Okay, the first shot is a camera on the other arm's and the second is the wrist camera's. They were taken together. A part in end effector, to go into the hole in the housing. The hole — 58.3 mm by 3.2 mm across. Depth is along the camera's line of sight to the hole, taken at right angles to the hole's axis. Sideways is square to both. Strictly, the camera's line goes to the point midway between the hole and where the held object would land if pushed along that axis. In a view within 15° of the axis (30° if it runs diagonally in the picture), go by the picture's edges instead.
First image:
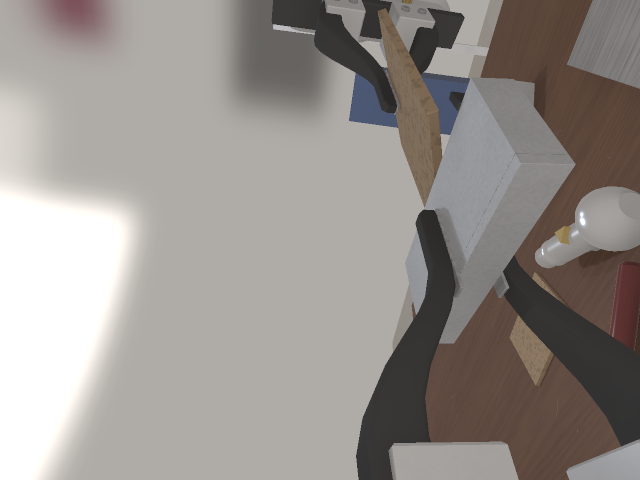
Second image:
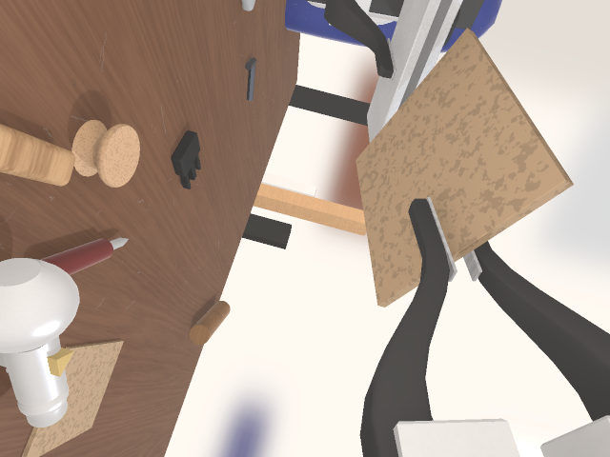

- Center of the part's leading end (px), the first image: [440, 196]

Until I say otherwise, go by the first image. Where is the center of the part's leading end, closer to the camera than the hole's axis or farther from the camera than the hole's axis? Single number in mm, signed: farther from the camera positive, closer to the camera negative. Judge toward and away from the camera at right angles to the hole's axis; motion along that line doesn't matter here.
4.4

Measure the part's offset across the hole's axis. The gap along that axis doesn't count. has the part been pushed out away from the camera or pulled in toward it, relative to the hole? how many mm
pushed out away from the camera, 4.4 mm

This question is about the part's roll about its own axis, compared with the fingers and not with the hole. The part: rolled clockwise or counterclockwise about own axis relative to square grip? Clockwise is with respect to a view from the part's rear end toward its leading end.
Clockwise
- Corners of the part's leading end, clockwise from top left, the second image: [467, 27], [473, 31], [361, 162], [355, 159]

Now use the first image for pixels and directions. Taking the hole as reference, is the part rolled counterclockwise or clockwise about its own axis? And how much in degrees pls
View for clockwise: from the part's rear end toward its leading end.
Clockwise, 20°
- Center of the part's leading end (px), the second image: [405, 105]
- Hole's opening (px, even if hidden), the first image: [446, 190]

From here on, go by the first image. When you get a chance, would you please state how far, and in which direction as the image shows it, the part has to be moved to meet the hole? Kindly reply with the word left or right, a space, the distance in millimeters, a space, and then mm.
right 2.1 mm

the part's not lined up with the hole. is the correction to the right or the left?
to the right
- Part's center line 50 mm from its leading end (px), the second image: [440, 212]
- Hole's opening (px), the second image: [410, 88]
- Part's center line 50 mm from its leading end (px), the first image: [402, 105]
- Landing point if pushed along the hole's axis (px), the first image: [443, 203]

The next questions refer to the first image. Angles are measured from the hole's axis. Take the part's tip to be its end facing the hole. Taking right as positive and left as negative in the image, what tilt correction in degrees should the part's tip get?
-3°
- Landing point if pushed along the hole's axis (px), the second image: [404, 100]
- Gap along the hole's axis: 2.9 mm
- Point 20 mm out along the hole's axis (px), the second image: [419, 122]

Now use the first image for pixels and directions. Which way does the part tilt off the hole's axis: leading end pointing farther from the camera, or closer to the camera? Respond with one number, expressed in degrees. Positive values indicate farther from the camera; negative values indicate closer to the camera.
2

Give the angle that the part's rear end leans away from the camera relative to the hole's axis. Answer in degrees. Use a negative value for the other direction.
-2
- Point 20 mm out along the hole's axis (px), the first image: [431, 147]

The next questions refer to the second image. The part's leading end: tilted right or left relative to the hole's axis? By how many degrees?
Left, 3°
